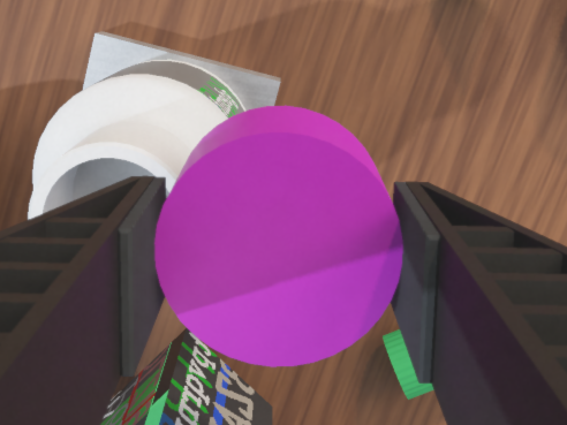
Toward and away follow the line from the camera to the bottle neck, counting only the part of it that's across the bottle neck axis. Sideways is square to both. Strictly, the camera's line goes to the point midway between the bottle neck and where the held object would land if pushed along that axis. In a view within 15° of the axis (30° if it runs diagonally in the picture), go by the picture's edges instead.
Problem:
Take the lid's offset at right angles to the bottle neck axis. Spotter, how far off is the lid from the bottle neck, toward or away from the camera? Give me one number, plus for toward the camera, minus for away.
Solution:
+16.9 mm

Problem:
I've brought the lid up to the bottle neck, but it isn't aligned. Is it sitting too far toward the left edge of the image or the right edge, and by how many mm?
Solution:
The right edge, 24.9 mm
